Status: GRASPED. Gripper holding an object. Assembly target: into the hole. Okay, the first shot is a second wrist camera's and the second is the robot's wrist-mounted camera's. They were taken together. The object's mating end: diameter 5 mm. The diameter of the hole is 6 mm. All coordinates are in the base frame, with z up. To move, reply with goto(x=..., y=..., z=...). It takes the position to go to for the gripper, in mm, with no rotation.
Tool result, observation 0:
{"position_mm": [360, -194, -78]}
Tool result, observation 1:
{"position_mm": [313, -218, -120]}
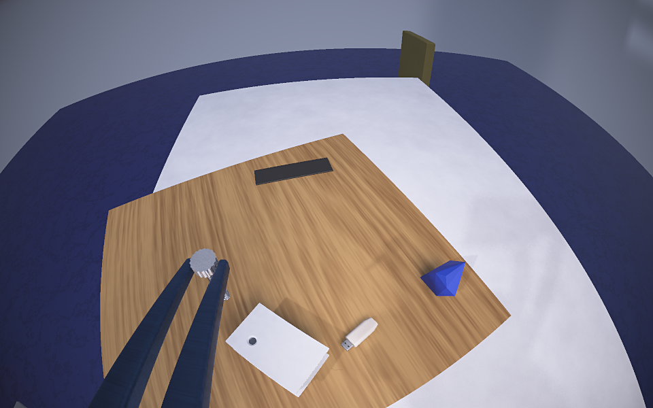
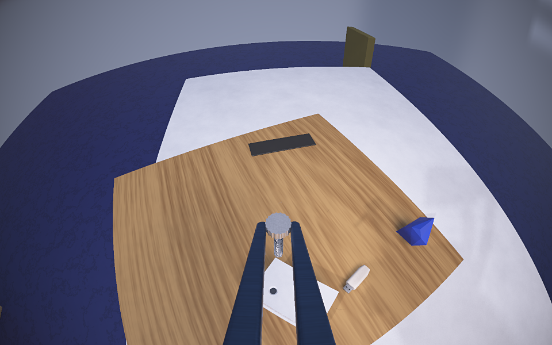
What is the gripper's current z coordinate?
-120
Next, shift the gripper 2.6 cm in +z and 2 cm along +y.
goto(x=313, y=-198, z=-94)
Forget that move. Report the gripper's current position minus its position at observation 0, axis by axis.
[-47, -24, -42]
